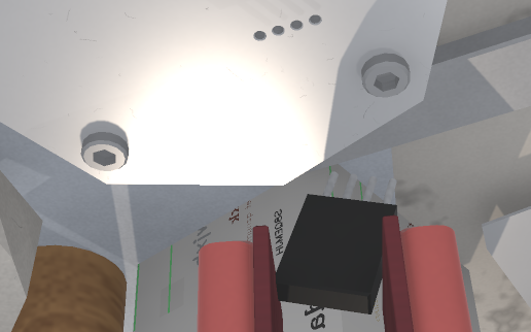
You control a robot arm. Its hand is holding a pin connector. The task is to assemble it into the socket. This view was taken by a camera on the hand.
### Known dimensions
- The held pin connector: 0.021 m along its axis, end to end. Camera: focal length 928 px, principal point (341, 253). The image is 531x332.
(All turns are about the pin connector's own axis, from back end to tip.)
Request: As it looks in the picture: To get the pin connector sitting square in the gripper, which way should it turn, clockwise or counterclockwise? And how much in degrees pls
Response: 0 degrees

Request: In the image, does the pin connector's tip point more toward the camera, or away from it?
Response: away
